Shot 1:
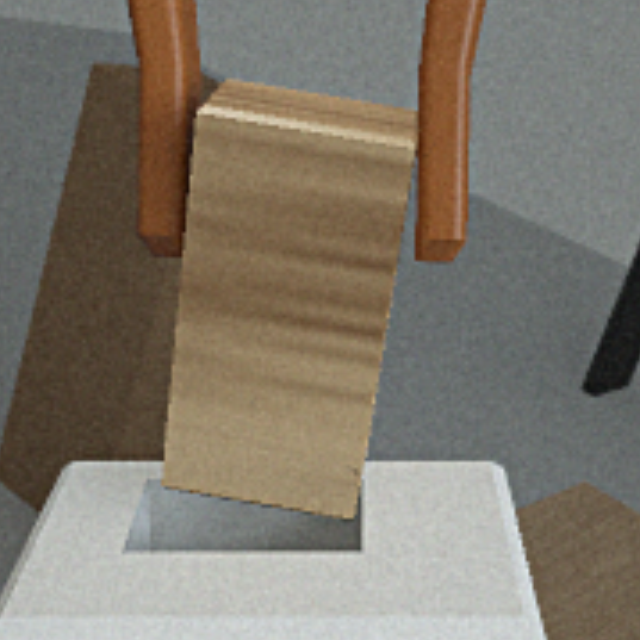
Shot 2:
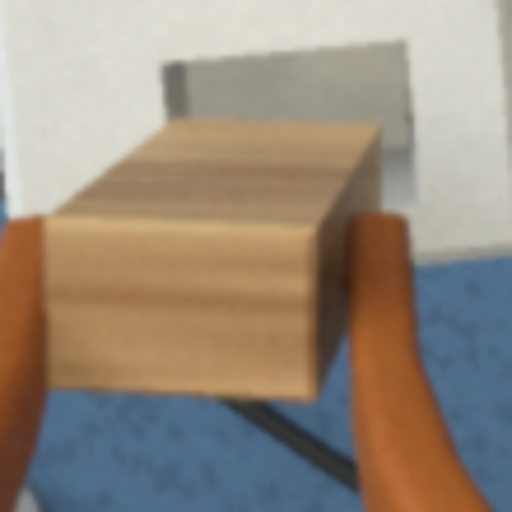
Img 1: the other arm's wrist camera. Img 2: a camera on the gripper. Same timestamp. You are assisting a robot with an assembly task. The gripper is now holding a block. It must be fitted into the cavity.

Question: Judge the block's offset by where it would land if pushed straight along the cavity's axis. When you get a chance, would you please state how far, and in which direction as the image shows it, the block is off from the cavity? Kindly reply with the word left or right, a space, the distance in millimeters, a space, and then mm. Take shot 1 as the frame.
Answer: right 1.9 mm
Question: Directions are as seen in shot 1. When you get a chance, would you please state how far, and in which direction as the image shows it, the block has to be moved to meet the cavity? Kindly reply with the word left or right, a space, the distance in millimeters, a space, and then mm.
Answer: left 1.9 mm
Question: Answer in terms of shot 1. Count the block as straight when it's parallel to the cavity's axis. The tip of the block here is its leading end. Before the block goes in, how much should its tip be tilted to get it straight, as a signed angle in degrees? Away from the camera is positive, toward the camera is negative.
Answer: -4.7°
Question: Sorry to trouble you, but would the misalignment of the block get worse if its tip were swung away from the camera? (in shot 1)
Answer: Yes
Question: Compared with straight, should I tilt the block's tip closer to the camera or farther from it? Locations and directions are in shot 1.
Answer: Closer to the camera.
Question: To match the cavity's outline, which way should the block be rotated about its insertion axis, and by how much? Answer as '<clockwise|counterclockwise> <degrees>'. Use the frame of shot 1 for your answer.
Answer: counterclockwise 5.3
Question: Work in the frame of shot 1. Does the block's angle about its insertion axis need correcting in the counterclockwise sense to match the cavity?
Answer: Yes.
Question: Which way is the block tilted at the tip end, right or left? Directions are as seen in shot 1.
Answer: Left
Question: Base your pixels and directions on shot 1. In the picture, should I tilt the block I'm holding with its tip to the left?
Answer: No
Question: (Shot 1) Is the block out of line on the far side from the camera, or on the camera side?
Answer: On the far side from the camera, 4.1 mm.
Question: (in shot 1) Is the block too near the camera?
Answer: No
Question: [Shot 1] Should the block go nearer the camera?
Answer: Yes
